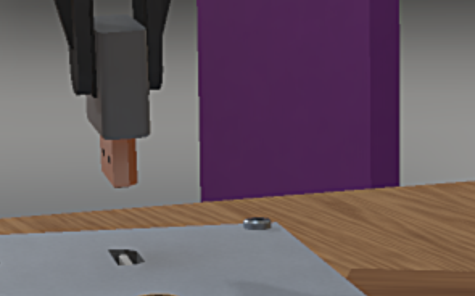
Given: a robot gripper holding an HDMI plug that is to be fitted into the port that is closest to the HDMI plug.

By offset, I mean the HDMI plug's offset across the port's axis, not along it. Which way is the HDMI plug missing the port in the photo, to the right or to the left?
It's missing it to the left.
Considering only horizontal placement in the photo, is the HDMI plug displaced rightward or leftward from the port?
It's displaced leftward.
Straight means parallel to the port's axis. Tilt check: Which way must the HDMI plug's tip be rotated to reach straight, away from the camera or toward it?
The tip must be rotated 4° toward the camera.
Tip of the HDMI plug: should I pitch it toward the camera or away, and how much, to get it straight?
Toward, 4°
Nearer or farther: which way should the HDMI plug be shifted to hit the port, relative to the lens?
Farther
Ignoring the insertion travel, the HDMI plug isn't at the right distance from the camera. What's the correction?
Move it farther from the camera.
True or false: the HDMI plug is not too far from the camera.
True
